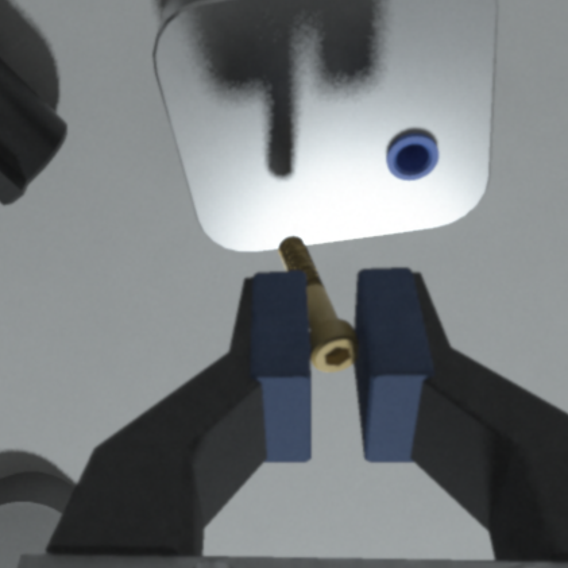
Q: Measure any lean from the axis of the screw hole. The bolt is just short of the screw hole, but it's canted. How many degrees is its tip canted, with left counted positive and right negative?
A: +13°
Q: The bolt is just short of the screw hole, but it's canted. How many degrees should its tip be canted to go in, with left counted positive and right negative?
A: -13°
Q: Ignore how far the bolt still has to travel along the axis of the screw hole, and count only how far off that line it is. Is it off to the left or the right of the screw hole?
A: left
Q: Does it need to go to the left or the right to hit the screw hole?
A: right
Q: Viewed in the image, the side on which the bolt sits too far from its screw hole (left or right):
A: Left
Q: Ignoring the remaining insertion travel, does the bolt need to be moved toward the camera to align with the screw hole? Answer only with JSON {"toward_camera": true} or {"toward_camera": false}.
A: {"toward_camera": true}
